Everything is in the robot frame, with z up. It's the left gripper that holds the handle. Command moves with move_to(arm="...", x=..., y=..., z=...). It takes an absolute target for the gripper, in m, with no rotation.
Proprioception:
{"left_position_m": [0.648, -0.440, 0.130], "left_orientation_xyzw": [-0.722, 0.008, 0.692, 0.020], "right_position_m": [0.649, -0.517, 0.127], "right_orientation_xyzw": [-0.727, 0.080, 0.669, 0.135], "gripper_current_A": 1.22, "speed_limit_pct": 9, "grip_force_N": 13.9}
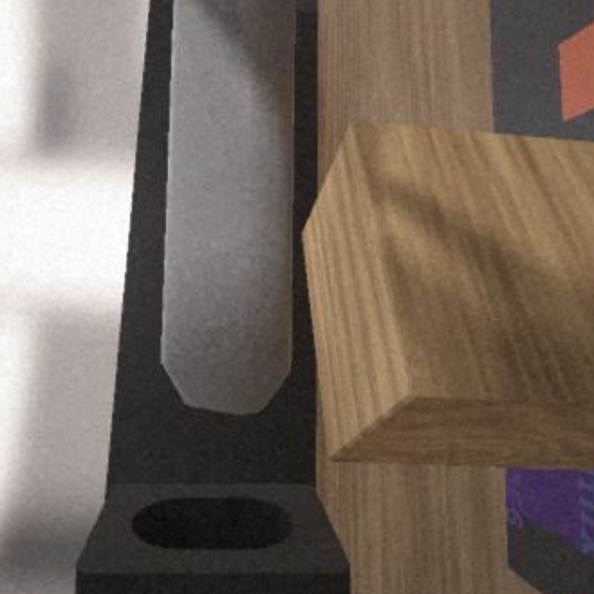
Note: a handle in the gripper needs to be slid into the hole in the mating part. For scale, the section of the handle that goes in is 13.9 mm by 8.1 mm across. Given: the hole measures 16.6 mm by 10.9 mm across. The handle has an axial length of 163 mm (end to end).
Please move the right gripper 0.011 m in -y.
move_to(arm="right", x=0.649, y=-0.528, z=0.127)
